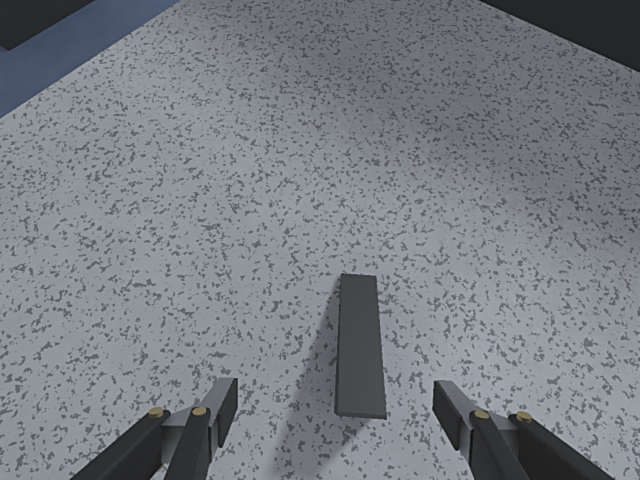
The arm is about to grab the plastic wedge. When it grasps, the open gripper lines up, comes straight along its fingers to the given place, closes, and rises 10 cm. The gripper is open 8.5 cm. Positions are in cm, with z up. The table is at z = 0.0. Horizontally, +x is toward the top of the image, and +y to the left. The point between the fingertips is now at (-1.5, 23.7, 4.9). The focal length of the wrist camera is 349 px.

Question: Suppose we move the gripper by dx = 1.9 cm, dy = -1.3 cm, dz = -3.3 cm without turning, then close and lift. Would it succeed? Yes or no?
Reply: Yes

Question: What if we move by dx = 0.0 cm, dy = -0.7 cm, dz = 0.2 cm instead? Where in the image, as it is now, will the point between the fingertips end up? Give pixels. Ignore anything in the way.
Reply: (352, 393)
